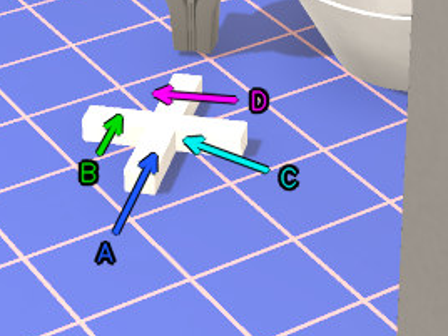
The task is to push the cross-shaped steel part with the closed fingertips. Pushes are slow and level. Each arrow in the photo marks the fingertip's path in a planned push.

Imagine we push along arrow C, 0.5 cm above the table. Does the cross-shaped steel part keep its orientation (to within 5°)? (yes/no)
no
